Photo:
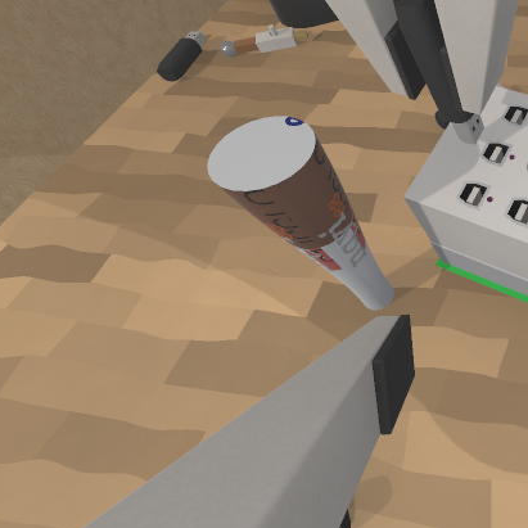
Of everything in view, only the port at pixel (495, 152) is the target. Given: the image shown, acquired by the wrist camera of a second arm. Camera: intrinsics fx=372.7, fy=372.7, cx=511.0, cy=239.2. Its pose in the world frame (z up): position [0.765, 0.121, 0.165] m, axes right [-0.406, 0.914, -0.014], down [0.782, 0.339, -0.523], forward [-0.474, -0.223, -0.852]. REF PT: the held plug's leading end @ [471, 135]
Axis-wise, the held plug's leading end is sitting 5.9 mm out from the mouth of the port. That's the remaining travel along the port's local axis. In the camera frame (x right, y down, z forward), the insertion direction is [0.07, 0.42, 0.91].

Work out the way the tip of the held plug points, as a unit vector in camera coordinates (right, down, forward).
[0.19, 0.46, 0.87]
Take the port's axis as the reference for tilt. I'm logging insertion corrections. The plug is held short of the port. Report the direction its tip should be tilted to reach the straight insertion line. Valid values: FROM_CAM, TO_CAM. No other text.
FROM_CAM
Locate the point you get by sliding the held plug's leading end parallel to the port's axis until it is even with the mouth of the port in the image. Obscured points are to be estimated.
[473, 145]
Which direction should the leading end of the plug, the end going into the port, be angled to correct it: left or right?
left
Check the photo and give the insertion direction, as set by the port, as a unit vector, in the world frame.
[-0.13, 0.00, -0.99]
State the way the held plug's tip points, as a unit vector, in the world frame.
[-0.13, 0.13, -0.98]
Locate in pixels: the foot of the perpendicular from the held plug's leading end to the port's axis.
[493, 141]
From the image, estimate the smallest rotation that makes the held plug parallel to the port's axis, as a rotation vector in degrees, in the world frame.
[-8, 0, 1]
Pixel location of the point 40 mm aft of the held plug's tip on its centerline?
[428, 28]
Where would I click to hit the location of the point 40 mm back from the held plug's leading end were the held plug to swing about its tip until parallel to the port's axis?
[445, 30]
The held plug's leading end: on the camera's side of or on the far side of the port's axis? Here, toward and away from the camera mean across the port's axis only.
Far side
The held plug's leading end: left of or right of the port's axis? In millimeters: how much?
Left, 7.3 mm
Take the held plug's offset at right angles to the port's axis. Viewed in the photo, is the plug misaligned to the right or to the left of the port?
Left
